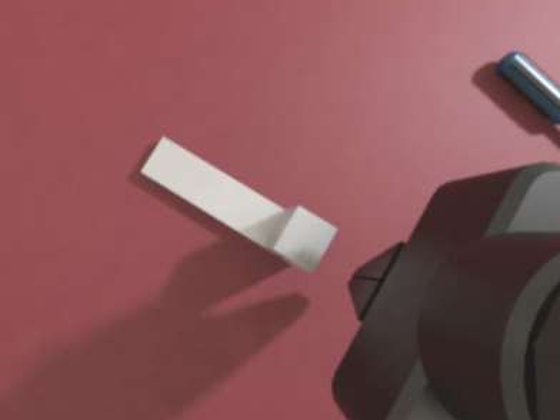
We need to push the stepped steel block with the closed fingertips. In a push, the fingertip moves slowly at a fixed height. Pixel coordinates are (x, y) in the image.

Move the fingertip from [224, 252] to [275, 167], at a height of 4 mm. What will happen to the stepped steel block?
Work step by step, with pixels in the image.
In the image, it goes mostly up.
The center of mass is at [261, 218].
The push's line passes left of the center of mass.
Pushing up, left of the center of mass, turns it clockwise.
Answer: It slides, and turns clockwise by about 50° (seen from above).
